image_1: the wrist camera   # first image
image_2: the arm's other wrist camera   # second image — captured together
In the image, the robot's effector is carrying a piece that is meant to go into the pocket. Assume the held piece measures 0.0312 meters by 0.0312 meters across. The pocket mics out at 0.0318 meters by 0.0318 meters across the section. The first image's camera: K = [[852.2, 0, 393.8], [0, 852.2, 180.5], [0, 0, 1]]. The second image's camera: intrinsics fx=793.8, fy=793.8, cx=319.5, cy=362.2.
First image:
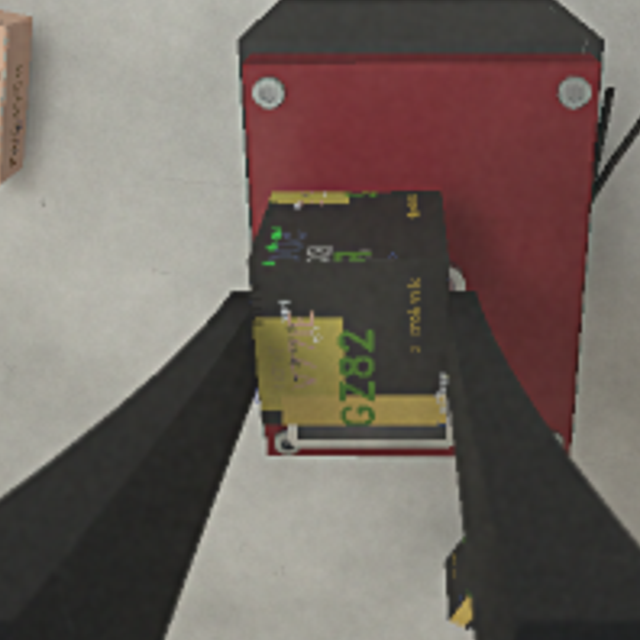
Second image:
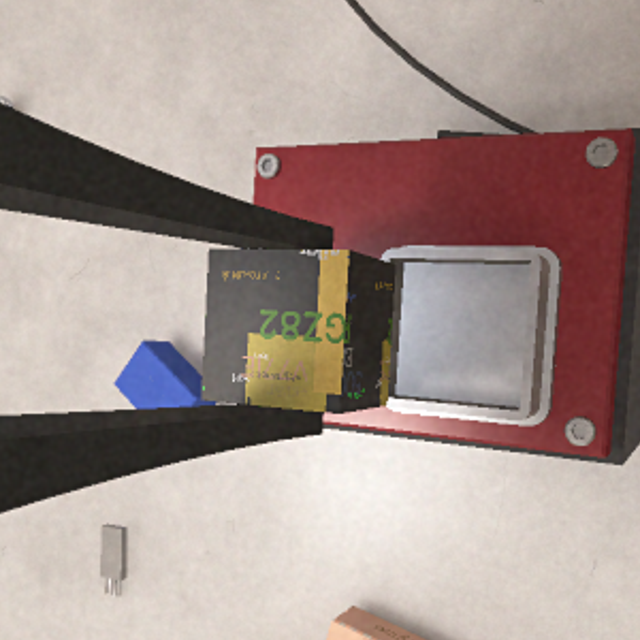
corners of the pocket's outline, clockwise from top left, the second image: [389, 258], [530, 260], [519, 411], [380, 397]

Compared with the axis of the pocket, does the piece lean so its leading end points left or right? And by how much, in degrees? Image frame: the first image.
0°
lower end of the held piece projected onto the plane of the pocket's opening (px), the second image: [337, 332]
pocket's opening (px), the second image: [452, 331]
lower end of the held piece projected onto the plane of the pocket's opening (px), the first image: [360, 254]
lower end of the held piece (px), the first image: [358, 267]
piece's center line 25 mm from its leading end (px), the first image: [351, 338]

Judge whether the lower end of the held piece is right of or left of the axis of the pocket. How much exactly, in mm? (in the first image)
left, 4.2 mm

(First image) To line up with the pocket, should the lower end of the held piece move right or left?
right
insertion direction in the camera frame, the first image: [0.01, -0.34, 0.94]
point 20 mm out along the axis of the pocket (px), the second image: [422, 329]
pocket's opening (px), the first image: [370, 375]

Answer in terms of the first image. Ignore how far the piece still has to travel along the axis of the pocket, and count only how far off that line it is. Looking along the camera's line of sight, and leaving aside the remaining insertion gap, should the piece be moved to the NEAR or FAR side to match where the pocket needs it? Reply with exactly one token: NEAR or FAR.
FAR

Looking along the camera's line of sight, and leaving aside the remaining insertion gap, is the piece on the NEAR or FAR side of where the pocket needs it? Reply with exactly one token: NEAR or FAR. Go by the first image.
NEAR
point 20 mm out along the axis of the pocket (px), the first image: [366, 435]
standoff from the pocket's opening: 5.7 mm

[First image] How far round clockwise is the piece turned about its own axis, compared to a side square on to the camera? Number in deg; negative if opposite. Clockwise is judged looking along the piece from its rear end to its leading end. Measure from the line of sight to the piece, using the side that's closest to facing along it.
-7
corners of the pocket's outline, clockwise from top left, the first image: [291, 307], [448, 308], [445, 440], [297, 439]
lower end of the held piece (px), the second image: [327, 331]
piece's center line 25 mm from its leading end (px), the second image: [277, 328]

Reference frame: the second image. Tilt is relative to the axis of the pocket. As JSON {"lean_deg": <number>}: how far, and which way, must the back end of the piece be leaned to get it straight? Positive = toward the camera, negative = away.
{"lean_deg": -2}

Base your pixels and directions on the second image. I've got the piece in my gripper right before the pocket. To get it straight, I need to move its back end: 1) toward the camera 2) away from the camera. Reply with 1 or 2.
2
